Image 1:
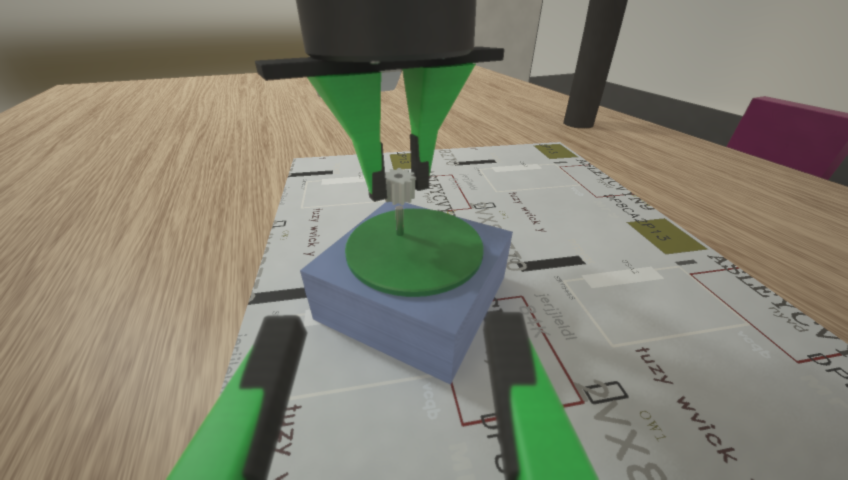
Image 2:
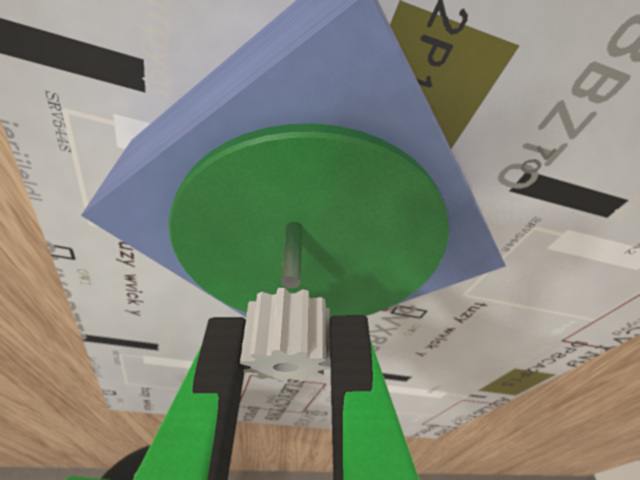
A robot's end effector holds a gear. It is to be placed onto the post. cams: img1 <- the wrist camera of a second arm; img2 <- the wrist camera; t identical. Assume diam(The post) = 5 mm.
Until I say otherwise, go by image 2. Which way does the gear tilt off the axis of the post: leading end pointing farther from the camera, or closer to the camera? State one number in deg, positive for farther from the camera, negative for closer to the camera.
-4

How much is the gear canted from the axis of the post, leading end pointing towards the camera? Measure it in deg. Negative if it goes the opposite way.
4
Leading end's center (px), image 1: [398, 196]
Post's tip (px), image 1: [399, 207]
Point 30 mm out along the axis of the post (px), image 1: [397, 163]
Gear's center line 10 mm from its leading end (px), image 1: [398, 182]
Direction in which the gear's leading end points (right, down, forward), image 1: [-0.04, 0.77, 0.63]
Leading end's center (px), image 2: [288, 309]
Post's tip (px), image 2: [290, 282]
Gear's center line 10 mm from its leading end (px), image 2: [286, 348]
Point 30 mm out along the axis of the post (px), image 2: [282, 402]
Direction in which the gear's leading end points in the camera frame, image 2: [0.00, -0.78, 0.63]
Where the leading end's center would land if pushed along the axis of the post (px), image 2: [290, 282]
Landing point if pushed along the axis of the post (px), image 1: [399, 207]
